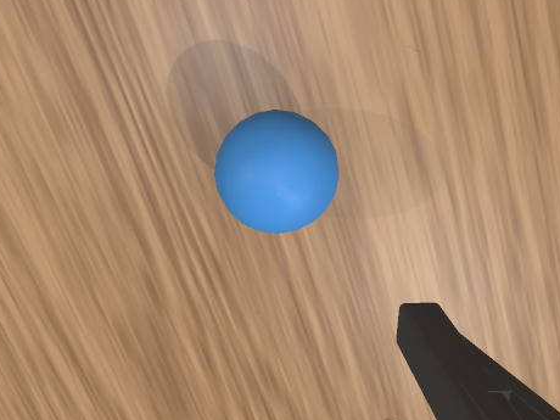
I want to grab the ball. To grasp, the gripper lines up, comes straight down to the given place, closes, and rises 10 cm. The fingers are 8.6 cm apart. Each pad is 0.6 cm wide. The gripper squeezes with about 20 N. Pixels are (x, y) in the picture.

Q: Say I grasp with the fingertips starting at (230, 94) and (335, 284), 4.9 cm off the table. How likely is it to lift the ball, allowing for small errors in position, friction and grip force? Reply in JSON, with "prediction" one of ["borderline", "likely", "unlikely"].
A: {"prediction": "unlikely"}
